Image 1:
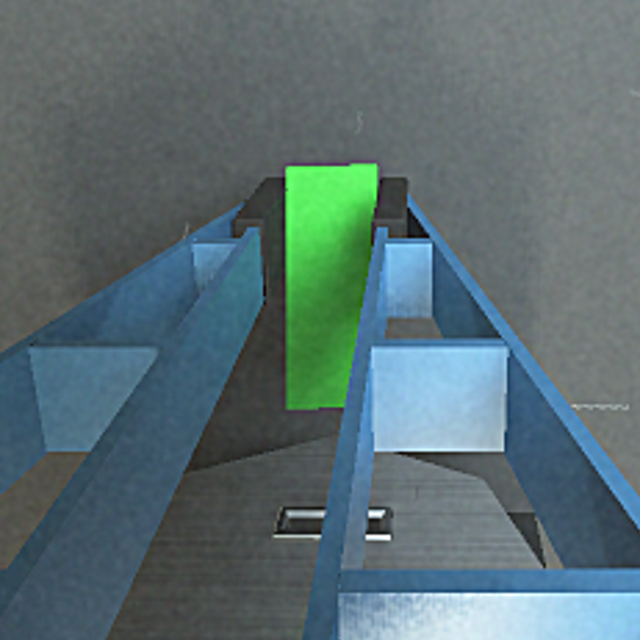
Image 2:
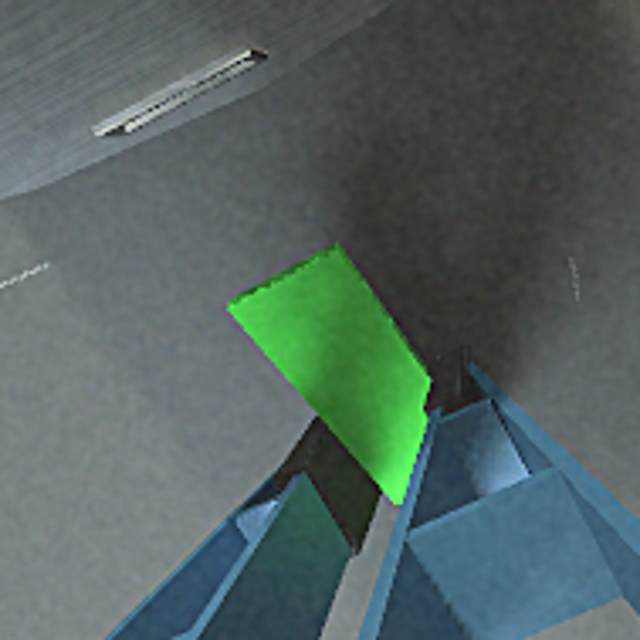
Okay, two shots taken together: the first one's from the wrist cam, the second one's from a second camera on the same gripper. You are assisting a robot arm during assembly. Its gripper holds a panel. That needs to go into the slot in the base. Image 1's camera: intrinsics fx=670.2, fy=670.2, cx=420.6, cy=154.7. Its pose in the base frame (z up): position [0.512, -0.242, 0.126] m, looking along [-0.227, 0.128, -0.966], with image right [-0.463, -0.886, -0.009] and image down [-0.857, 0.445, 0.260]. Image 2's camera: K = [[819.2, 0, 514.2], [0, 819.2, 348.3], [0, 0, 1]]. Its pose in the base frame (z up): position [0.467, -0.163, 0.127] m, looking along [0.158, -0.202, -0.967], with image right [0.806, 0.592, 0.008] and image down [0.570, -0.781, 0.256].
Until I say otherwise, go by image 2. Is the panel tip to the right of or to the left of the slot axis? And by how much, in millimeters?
0 mm
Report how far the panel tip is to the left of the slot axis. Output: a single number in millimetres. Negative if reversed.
0
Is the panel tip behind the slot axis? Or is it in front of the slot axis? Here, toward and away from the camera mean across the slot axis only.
Behind
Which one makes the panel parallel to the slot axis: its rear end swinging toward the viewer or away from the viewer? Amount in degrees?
Toward, 20°
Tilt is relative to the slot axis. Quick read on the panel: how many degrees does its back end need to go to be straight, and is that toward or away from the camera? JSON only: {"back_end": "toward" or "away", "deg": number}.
{"back_end": "toward", "deg": 20}
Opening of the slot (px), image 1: (333, 520)
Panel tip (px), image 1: (334, 406)
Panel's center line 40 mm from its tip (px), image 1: (333, 179)
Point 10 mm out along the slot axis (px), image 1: (331, 474)
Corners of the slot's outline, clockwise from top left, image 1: (288, 513), (381, 514), (379, 527), (285, 526)
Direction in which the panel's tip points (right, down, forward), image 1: [0.02, 0.99, -0.11]
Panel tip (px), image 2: (281, 274)
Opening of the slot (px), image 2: (184, 97)
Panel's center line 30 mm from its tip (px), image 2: (401, 428)
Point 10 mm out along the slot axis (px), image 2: (228, 174)
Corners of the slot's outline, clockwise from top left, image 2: (116, 130), (242, 62), (250, 64), (128, 130)
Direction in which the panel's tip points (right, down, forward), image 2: [-0.43, -0.70, -0.57]
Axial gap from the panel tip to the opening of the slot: 23 mm
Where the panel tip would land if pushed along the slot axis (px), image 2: (182, 100)
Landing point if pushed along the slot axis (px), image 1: (338, 516)
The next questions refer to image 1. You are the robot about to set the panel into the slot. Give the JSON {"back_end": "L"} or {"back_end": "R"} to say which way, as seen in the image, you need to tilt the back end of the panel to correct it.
{"back_end": "L"}
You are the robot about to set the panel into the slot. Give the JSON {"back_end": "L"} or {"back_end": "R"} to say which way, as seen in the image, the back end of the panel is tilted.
{"back_end": "R"}
